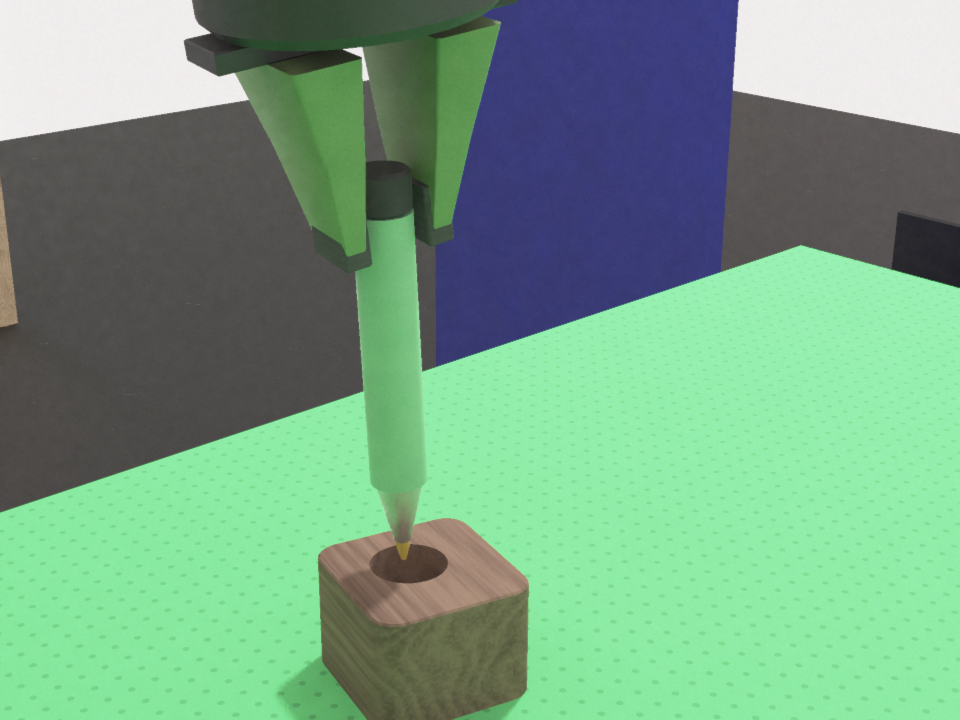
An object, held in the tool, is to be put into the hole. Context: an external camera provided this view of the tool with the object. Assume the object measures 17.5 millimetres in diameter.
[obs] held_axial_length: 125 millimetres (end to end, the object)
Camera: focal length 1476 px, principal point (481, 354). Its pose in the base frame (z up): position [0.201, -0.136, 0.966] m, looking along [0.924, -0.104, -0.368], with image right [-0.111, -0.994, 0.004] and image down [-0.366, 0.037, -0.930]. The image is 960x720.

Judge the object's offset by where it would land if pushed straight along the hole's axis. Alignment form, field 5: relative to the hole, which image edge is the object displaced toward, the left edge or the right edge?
Left edge
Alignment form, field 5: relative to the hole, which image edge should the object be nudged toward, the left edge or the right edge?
Right edge
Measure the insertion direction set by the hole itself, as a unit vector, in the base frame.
[0.00, 0.00, -1.00]
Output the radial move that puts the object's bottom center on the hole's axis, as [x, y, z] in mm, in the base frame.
[-2.9, -1.4, 0.0]
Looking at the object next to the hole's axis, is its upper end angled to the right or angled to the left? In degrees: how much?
left, 2°
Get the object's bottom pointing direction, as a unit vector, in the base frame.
[0.03, -0.04, -1.00]
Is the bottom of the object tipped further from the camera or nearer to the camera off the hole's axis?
further
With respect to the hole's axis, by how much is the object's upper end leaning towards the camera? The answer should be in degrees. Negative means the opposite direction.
+2
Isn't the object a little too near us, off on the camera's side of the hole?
No
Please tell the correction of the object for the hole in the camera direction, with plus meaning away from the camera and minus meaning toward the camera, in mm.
-2.8 mm
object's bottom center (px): (403, 558)
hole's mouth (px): (408, 563)
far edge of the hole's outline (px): (408, 544)
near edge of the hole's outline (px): (409, 583)
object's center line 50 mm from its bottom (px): (394, 412)
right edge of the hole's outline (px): (448, 562)
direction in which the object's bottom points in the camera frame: [0.03, 0.92, 0.40]
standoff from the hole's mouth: 0.2 mm
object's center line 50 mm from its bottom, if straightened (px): (401, 410)
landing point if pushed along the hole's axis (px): (403, 558)
